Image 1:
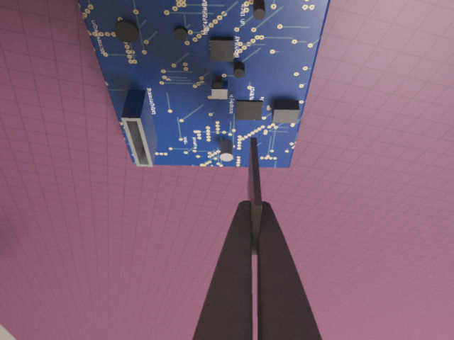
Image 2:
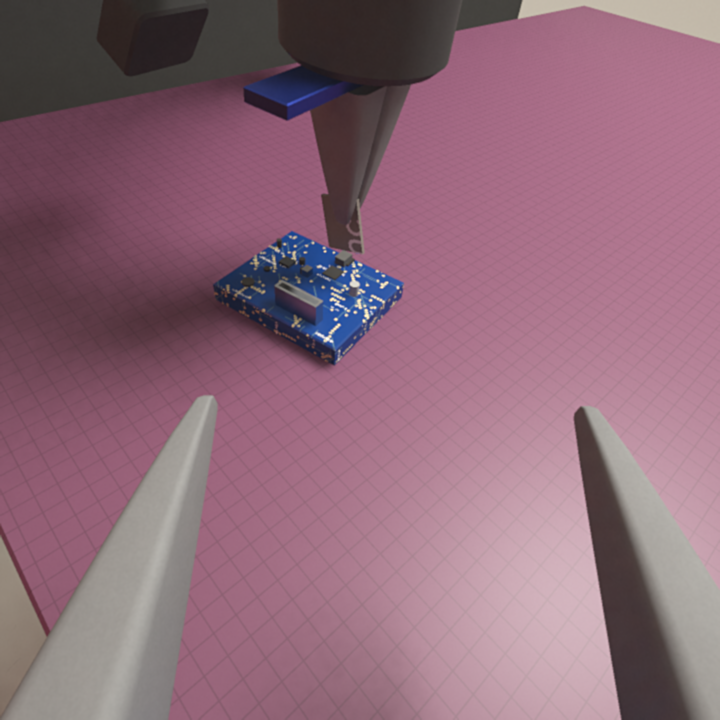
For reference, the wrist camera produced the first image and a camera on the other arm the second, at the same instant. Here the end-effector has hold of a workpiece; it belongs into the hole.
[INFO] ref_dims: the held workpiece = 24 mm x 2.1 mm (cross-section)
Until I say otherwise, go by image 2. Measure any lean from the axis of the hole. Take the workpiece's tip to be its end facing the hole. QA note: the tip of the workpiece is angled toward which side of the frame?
Right

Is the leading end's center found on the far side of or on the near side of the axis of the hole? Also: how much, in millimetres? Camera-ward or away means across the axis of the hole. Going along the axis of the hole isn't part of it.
33 mm to the far side

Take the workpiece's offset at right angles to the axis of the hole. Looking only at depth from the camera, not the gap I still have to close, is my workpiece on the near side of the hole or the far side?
It's on the far side.

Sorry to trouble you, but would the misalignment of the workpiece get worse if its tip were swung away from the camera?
No

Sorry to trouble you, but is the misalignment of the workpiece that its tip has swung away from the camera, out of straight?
No

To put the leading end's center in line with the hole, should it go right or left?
Left

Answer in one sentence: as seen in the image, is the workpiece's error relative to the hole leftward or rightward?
Its error is rightward.
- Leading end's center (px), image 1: [251, 163]
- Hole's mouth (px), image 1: [138, 144]
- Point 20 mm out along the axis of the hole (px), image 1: [129, 189]
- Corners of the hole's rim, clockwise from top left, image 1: [126, 120], [136, 121], [149, 164], [139, 164]
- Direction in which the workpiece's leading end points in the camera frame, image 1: [0.01, -0.67, 0.74]
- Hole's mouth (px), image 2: [298, 293]
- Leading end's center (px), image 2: [346, 250]
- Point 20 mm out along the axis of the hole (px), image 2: [297, 263]
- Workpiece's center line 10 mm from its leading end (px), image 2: [344, 234]
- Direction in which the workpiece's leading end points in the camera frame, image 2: [0.10, 0.77, 0.63]
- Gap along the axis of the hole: 6 mm
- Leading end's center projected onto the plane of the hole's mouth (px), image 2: [345, 258]
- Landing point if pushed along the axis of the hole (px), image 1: [251, 150]
